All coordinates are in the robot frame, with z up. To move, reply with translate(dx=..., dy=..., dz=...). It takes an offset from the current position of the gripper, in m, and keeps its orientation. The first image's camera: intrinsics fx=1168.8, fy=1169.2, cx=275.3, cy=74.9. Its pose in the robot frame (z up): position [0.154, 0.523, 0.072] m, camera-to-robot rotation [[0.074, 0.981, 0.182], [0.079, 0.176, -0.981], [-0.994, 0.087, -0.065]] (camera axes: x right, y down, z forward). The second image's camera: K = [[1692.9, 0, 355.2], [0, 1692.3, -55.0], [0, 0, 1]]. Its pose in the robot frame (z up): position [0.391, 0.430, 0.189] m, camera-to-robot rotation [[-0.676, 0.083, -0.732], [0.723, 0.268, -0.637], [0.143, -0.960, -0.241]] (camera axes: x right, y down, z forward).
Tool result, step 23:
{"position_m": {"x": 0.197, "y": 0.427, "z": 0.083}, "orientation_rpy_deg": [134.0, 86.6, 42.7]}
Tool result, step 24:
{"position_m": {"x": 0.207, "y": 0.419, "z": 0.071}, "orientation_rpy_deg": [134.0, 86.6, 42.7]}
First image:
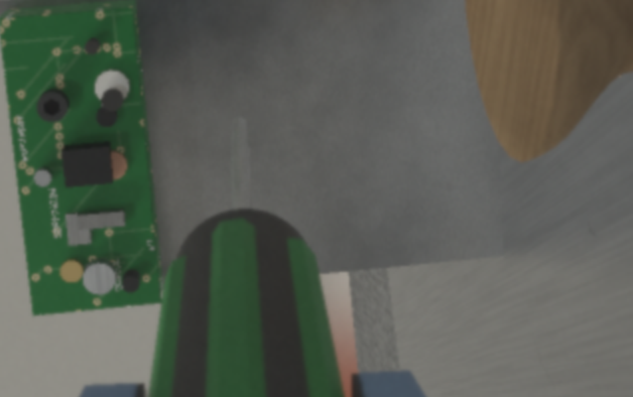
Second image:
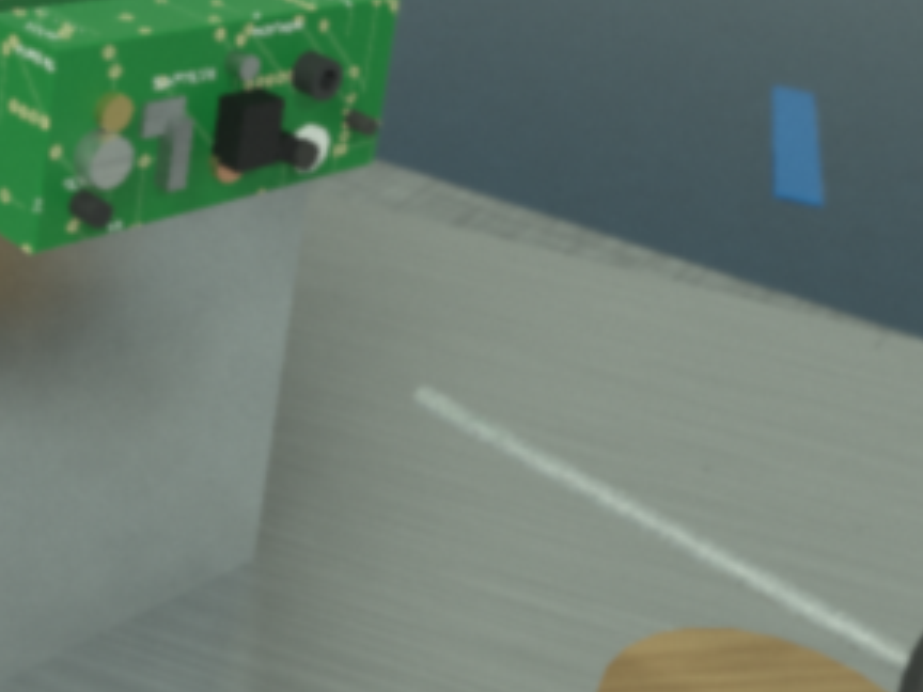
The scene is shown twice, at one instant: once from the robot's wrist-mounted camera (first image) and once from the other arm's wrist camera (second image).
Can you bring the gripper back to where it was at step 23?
translate(dx=-0.010, dy=0.008, dz=0.012)
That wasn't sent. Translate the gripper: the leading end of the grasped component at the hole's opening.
translate(dx=-0.001, dy=-0.028, dz=0.040)
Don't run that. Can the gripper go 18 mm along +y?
translate(dx=0.000, dy=0.018, dz=0.000)
